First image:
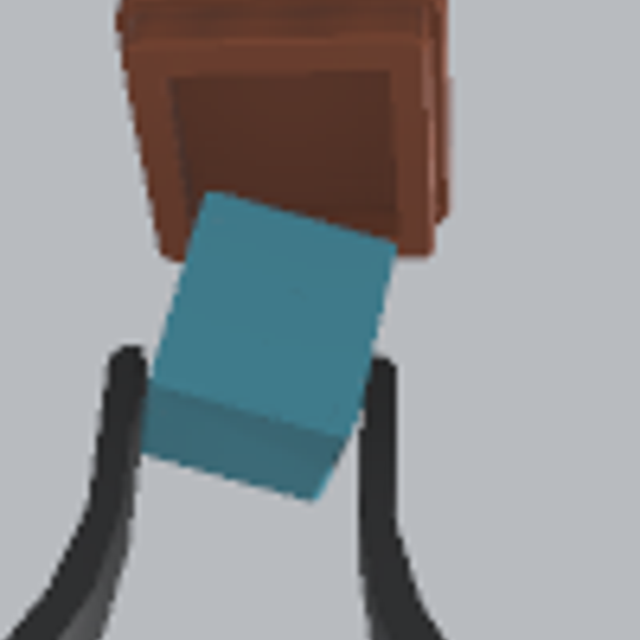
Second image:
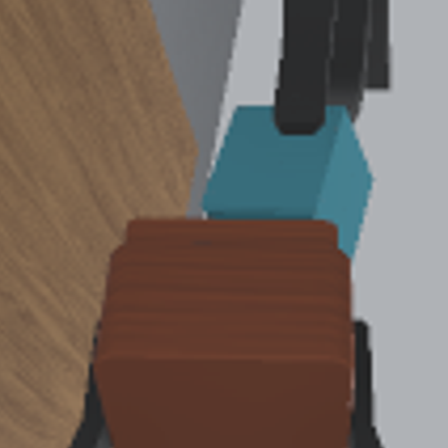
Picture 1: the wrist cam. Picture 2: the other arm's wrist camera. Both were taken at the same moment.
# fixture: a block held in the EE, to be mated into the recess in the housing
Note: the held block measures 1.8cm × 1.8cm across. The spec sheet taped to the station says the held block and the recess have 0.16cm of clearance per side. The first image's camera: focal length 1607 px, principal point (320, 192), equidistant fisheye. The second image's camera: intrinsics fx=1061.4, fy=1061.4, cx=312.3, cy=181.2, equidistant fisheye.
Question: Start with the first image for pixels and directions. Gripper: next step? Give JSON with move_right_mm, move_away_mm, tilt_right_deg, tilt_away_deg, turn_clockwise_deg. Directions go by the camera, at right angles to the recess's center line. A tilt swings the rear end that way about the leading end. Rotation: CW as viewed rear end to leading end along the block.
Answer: {"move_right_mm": -1.3, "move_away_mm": -5.4, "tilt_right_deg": 8, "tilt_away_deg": -16, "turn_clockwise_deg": -16}
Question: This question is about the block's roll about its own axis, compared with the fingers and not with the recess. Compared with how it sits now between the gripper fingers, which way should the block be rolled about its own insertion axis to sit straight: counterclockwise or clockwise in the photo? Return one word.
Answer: counterclockwise
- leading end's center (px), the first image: (288, 258)
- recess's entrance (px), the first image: (285, 159)
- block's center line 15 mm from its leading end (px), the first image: (250, 397)
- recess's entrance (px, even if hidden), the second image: (234, 285)
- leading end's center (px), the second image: (274, 246)
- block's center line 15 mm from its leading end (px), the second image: (299, 165)
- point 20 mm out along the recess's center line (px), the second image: (240, 186)
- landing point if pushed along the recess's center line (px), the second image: (273, 287)
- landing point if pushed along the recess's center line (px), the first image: (294, 202)
